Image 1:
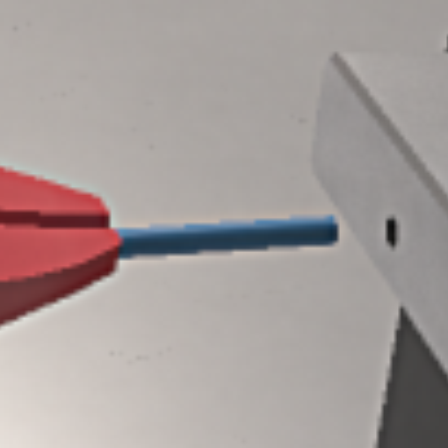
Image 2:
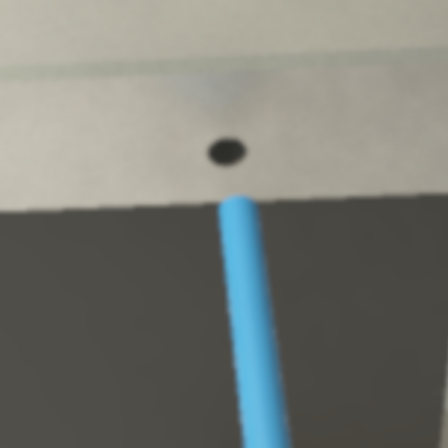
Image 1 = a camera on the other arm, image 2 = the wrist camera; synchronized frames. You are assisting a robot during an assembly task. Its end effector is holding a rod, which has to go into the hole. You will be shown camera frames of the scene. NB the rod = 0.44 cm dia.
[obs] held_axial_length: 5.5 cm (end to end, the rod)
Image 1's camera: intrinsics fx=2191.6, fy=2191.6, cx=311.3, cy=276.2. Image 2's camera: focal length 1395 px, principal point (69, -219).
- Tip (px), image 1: (333, 230)
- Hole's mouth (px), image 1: (391, 232)
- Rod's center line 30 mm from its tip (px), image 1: (141, 242)
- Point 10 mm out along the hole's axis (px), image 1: (330, 233)
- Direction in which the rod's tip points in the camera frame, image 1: [0.95, -0.07, 0.30]
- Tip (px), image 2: (238, 208)
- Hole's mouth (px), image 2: (227, 152)
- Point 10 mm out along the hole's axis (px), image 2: (235, 215)
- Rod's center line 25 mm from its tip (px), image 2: (263, 408)
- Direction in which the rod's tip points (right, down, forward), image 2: [0.01, -0.53, 0.85]
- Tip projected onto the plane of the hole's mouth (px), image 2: (230, 147)
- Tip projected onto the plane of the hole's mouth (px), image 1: (393, 228)
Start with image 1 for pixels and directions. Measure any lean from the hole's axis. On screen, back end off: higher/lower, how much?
Lower, 2°
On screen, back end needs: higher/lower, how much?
Higher, 2°
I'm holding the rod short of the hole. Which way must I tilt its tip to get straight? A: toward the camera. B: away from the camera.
B
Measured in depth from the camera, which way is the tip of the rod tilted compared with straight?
Toward the camera
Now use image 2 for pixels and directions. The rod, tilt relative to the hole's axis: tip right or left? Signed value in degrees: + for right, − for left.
1
